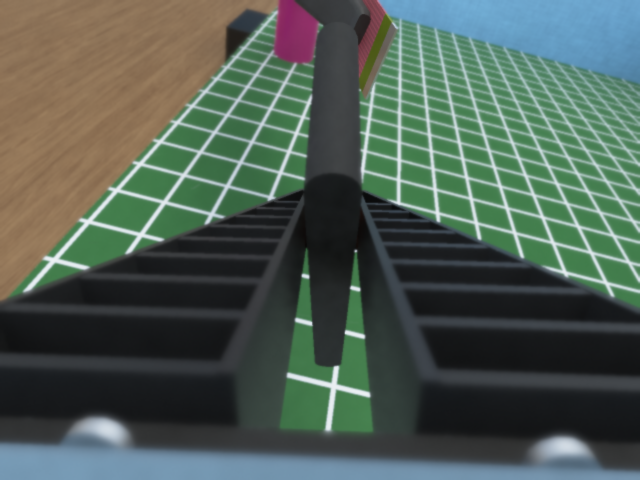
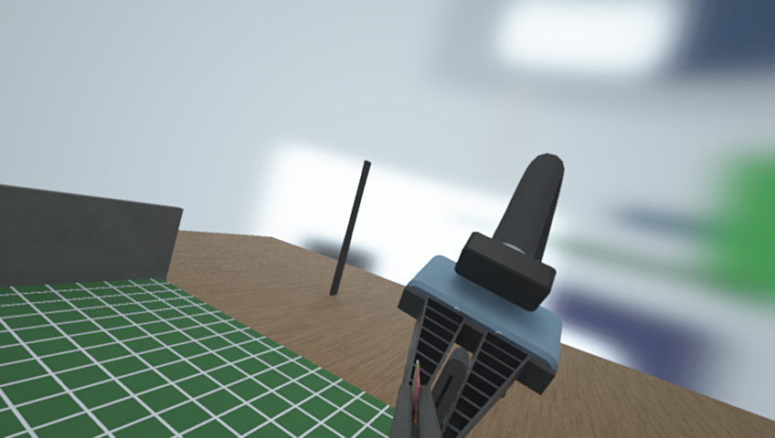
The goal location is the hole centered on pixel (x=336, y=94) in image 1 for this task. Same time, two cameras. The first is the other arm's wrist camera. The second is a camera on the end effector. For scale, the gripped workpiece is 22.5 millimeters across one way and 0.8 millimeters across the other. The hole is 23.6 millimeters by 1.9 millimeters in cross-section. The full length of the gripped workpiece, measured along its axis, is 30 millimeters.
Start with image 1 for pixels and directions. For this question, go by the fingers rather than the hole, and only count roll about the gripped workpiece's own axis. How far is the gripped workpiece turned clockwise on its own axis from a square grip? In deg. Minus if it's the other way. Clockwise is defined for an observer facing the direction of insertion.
8.5
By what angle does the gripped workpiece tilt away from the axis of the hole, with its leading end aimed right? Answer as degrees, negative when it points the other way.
14.1
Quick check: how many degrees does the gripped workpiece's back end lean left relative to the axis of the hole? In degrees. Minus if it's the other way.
14.1
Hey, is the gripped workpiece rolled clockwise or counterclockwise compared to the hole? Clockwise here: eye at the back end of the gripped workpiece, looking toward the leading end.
Counterclockwise
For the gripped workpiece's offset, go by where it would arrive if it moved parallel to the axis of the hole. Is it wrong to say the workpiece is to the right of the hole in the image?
No
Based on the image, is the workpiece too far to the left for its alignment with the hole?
No
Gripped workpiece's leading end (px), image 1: x=380, y=66
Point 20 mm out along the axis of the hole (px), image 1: x=337, y=55
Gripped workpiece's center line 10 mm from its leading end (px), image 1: x=371, y=50
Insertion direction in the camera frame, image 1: [-0.04, 0.83, -0.56]
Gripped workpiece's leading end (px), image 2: x=413, y=384
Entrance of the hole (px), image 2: x=440, y=398
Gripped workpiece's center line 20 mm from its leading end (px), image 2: x=414, y=404
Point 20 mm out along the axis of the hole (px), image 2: x=435, y=410
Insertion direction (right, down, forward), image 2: [0.25, 0.24, 0.94]
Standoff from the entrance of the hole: 11.7 mm
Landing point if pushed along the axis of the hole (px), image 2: x=417, y=379
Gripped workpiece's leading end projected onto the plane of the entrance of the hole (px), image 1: x=382, y=90
